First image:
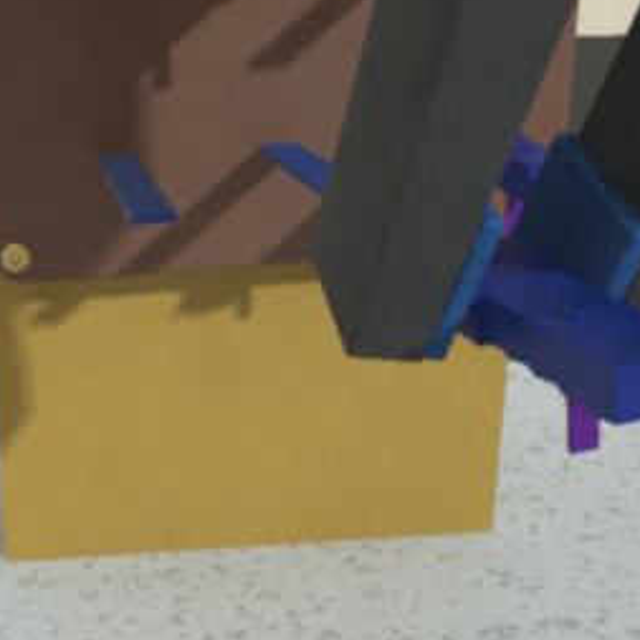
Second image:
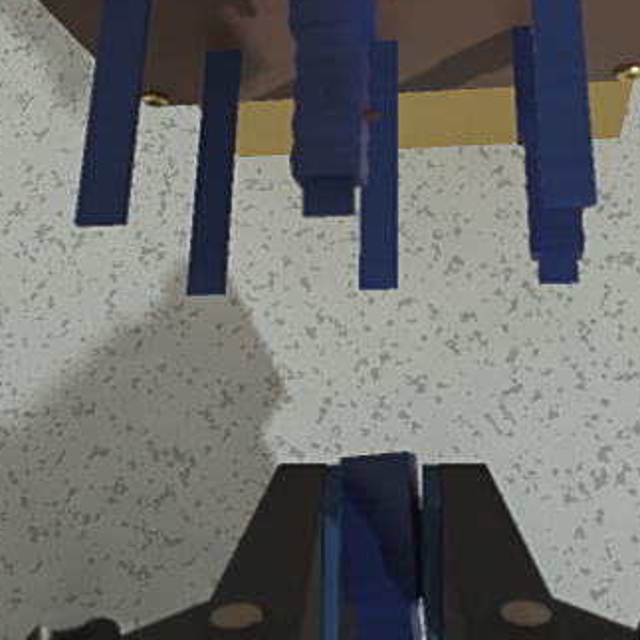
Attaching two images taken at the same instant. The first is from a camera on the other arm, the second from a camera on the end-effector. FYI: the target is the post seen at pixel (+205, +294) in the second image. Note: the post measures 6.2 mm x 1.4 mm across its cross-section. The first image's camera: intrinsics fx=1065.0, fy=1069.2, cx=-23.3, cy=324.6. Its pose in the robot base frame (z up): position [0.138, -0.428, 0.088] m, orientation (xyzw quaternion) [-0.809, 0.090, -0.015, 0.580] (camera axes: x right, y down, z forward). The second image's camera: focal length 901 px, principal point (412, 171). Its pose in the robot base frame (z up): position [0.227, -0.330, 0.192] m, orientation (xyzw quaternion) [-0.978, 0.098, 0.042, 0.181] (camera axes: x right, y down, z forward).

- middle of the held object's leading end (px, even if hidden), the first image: (435, 256)
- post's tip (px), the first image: (154, 218)
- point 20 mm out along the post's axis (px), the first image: (178, 257)
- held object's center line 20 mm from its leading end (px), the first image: (530, 310)
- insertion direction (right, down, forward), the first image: [0.01, -0.33, 0.94]
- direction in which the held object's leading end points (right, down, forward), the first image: [-0.06, -0.32, 0.94]
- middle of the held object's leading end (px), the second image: (378, 455)
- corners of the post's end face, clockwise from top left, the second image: (186, 294), (223, 293), (225, 295), (188, 296)
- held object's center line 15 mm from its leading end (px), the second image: (384, 563)
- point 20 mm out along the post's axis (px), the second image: (196, 421)
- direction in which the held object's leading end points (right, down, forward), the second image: [-0.07, -0.93, 0.35]
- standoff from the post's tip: 25.2 mm
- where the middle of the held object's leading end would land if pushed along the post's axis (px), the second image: (379, 289)
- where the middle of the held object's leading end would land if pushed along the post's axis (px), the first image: (362, 206)

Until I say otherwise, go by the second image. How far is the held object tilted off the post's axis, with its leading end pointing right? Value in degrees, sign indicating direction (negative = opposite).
-4

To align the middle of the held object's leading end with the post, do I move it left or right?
left

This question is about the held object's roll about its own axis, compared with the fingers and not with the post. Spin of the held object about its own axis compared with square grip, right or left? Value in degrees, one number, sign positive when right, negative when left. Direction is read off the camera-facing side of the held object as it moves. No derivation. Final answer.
-16

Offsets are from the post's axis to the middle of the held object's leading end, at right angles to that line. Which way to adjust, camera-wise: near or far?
Far.

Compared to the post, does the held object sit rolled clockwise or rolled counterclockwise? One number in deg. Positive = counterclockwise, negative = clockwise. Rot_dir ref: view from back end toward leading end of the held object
+7
